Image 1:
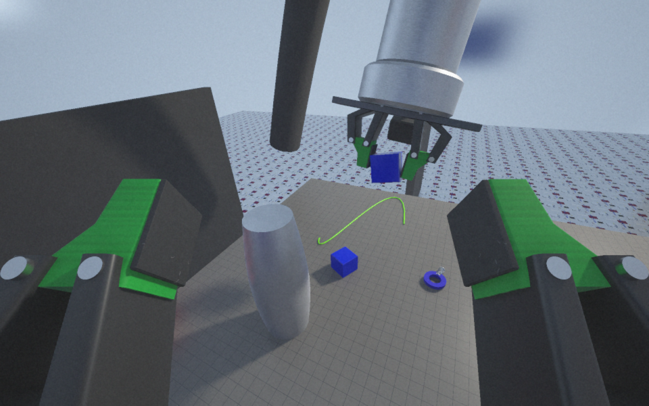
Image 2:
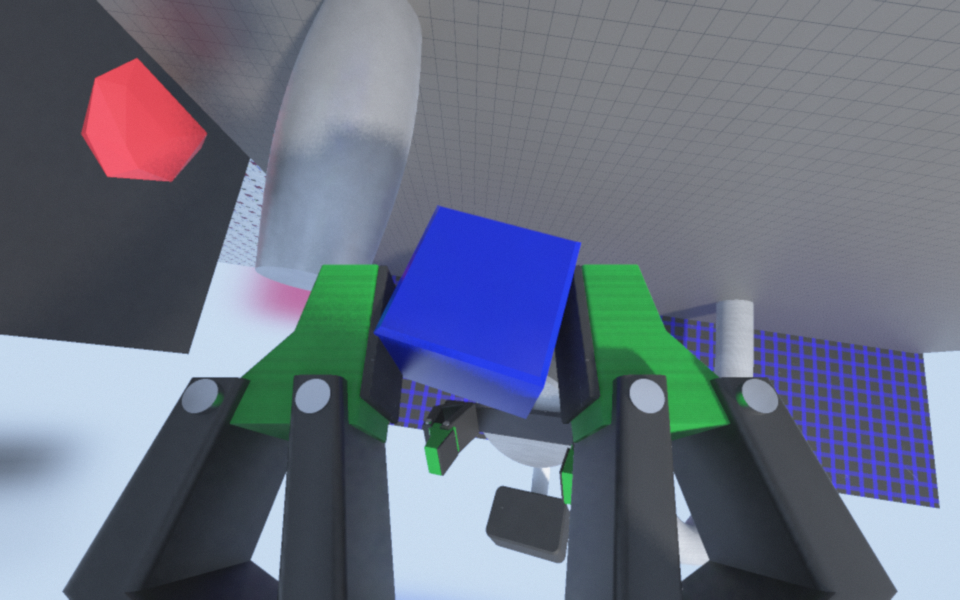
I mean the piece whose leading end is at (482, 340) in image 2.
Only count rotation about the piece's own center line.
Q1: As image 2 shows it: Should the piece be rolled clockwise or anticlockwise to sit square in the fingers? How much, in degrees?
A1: anticlockwise, 18°
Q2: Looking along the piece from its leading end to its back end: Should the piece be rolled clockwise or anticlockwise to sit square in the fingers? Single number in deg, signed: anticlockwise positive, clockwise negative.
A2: -18
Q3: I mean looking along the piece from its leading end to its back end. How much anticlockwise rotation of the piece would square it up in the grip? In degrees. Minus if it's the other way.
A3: -18
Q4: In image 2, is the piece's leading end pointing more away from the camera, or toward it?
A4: away
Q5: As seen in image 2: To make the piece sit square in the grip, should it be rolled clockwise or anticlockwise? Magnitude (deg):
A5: anticlockwise, 18°
